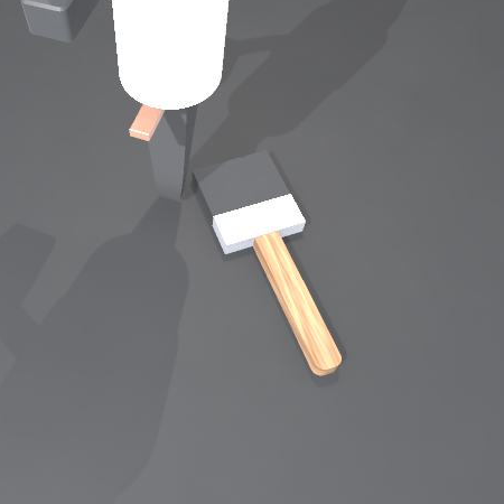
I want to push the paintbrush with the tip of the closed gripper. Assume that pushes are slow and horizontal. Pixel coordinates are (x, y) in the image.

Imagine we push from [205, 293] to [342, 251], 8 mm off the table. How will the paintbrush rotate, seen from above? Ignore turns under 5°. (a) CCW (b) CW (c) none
a
